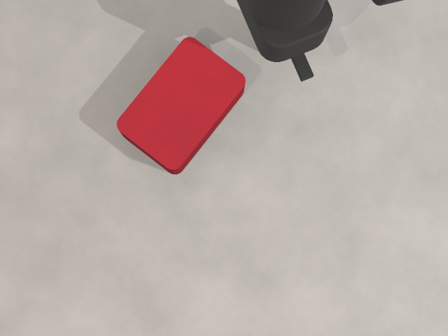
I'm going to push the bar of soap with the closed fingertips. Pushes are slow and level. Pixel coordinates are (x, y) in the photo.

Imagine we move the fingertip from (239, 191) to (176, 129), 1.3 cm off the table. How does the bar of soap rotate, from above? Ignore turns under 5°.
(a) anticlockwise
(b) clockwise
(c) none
b
